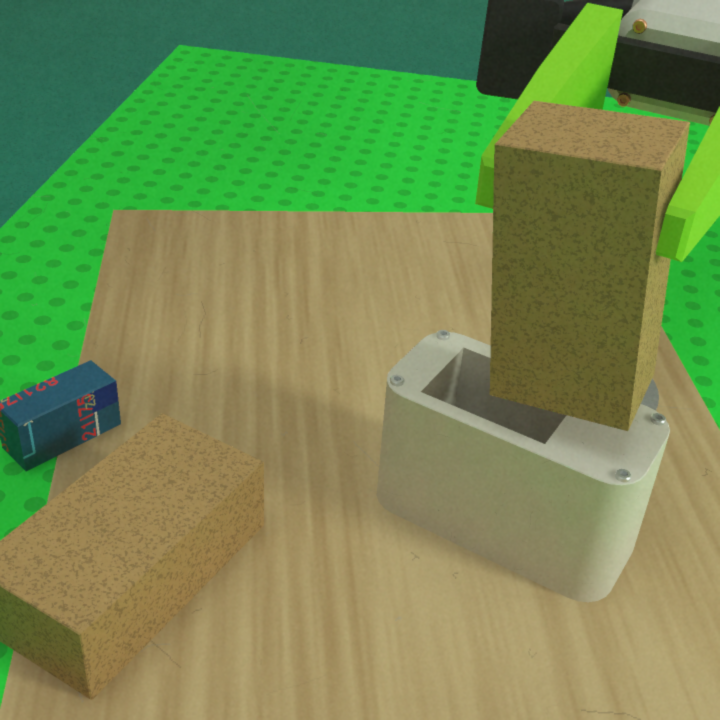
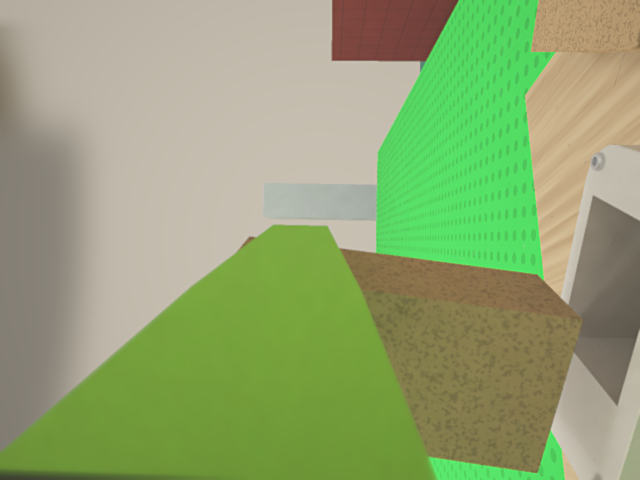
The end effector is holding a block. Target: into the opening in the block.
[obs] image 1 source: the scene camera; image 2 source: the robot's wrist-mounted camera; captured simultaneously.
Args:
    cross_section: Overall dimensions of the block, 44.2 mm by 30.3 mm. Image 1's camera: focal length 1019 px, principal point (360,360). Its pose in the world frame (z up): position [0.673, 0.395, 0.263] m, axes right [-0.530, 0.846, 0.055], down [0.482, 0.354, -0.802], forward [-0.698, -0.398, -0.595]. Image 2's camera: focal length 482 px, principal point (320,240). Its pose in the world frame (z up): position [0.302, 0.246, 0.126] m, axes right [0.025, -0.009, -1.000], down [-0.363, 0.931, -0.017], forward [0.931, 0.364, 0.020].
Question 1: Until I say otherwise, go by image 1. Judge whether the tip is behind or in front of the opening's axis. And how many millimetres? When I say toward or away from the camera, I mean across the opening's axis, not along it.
in front, 6.1 mm

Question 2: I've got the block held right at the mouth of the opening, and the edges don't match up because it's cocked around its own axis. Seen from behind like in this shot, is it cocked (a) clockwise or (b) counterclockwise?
b

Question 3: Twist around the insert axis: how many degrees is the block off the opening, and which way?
5°, counterclockwise

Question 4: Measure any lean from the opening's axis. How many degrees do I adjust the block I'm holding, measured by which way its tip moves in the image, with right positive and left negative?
-6°

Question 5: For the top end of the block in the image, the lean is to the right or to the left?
left

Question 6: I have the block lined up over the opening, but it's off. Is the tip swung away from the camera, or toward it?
Away from the camera.

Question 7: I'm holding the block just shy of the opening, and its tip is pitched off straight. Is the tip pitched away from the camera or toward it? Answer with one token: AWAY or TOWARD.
AWAY

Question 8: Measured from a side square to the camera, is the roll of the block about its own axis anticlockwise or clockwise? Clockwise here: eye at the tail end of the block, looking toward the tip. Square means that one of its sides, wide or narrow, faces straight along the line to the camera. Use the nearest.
clockwise

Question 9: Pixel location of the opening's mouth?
(501,393)

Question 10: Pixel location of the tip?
(572,385)

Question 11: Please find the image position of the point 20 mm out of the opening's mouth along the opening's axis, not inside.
(510,344)

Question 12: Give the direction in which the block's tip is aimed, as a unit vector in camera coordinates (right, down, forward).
[0.06, 0.80, 0.60]

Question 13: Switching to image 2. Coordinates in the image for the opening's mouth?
(604,295)

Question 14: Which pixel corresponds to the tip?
(538,367)

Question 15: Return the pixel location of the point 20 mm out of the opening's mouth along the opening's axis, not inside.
(526,293)

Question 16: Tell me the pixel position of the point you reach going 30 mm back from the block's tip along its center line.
(429,352)

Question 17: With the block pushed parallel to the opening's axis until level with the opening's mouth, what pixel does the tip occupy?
(587,369)

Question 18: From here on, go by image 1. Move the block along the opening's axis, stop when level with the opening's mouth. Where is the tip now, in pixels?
(565,417)

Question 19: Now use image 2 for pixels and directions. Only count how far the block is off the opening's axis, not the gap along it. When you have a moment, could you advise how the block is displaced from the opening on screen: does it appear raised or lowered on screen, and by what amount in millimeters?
Lowered, 19.5 mm

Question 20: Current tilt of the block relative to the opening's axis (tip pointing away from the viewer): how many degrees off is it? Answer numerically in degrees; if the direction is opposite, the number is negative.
0
